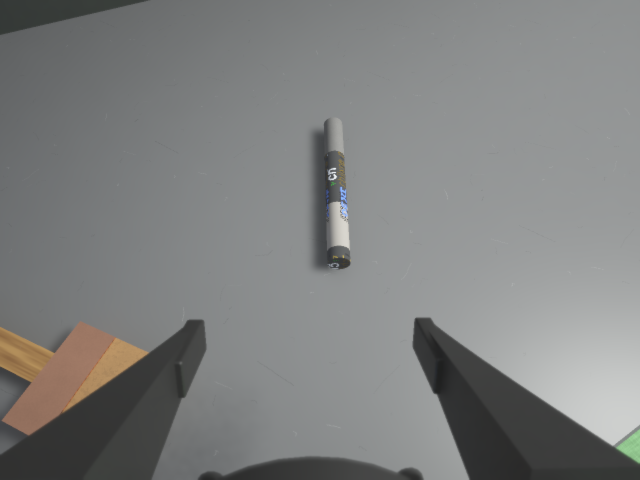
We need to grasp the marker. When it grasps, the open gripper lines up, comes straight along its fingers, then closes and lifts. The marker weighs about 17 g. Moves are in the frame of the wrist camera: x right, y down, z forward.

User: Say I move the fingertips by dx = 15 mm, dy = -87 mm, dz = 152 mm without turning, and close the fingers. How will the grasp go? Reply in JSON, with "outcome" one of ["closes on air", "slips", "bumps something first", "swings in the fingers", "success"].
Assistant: {"outcome": "closes on air"}

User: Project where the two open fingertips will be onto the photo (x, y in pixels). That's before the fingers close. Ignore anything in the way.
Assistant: [282, 172] and [386, 172]

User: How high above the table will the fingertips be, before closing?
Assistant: 22 mm
